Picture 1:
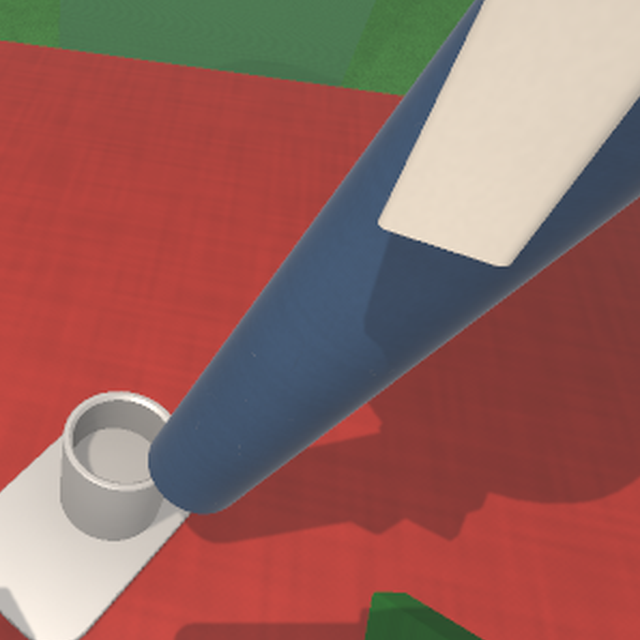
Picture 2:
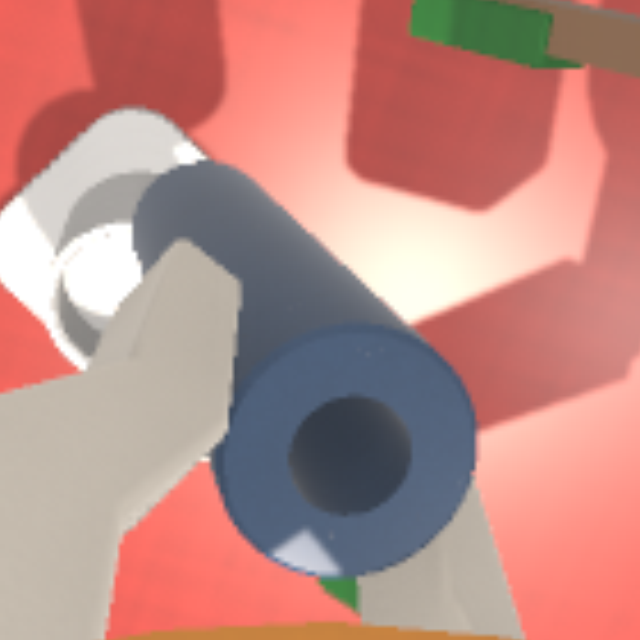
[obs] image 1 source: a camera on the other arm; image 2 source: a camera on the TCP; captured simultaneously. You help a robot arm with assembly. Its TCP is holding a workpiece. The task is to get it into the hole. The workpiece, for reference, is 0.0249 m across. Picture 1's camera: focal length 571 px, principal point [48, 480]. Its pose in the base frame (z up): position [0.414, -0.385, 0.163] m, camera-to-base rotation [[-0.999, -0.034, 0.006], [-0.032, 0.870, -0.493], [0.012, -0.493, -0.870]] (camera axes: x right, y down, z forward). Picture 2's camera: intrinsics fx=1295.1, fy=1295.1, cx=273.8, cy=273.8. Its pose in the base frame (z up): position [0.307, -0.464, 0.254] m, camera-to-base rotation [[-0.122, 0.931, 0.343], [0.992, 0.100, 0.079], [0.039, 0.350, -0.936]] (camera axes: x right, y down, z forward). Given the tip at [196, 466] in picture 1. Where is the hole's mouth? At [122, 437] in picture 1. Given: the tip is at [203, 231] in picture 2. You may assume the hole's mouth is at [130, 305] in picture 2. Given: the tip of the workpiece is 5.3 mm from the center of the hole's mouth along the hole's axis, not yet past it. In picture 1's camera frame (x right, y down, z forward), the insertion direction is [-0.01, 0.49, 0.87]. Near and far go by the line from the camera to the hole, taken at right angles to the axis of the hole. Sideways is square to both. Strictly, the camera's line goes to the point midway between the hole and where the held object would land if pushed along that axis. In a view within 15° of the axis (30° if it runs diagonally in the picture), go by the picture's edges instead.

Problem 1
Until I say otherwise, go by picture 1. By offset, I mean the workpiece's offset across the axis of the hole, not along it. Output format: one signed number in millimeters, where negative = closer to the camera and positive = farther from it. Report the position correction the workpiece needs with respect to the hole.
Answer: 5.4

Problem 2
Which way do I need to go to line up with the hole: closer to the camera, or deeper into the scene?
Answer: Deeper into the scene.

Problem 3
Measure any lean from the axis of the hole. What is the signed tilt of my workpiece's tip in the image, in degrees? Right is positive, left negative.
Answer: -10°

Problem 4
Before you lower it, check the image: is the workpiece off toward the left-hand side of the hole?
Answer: No

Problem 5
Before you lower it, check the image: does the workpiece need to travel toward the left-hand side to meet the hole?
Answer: Yes

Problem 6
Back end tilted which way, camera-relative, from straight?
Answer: Toward the camera.

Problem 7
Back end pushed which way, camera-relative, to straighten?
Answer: Away from the camera.
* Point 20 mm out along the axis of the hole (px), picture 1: [133, 390]
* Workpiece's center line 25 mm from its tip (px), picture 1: [242, 419]
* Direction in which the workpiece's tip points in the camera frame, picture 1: [-0.15, 0.37, 0.91]
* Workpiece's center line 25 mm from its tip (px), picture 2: [223, 262]
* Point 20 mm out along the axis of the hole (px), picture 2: [122, 350]
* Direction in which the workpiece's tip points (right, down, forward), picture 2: [-0.18, -0.22, 0.96]
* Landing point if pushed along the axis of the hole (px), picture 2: [204, 222]
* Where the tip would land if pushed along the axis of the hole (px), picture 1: [191, 477]

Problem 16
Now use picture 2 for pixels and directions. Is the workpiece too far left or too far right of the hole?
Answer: right

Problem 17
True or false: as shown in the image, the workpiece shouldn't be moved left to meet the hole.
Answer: False
